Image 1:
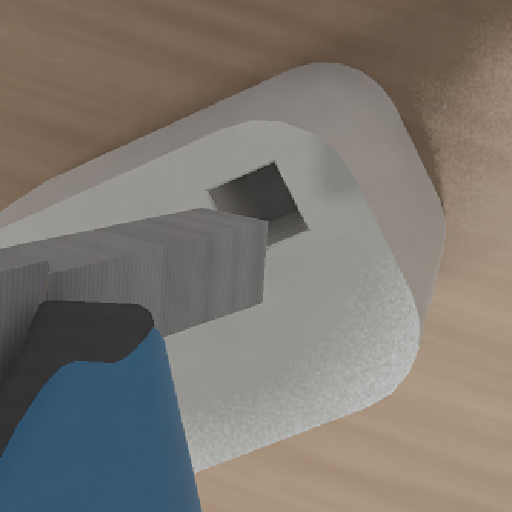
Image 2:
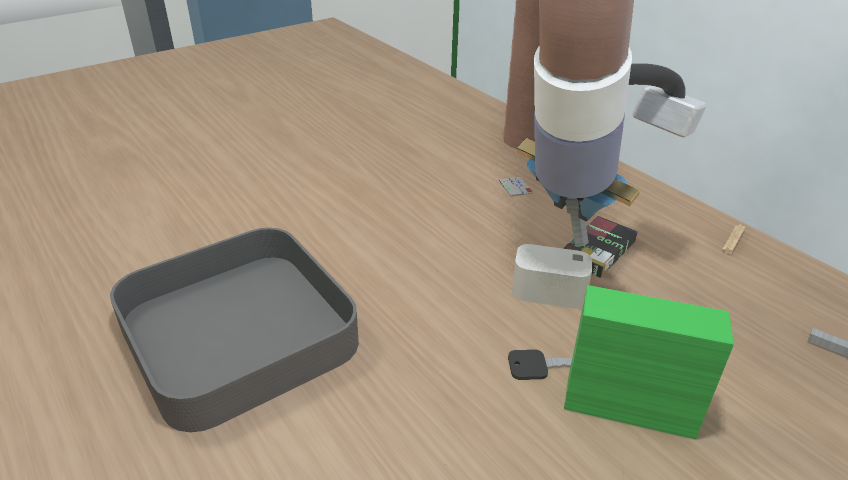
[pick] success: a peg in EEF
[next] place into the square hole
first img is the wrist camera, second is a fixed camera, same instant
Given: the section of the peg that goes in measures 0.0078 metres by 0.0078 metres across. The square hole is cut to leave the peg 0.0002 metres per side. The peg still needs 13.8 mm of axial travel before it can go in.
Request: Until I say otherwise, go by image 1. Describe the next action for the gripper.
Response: Swing the peg's back end 22° right and 8° down in the image, pivoting on its tip. Twist it 28° counterclockwise, as seen from its back end. Move the peg 1.1 mm left. Then guide it straight in.
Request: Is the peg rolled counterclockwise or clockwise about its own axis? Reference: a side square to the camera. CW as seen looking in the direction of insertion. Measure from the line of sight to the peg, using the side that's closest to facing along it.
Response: clockwise
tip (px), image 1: [231, 254]
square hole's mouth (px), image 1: [257, 210]
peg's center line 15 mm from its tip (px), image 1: [118, 285]
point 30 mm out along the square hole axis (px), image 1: [164, 328]
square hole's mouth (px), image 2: [577, 257]
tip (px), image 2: [581, 244]
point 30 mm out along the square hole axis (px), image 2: [583, 227]
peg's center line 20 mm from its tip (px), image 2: [578, 220]
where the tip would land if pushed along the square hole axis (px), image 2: [579, 257]
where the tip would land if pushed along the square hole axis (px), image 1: [267, 209]
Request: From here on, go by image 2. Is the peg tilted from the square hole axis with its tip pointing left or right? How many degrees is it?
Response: 18° right
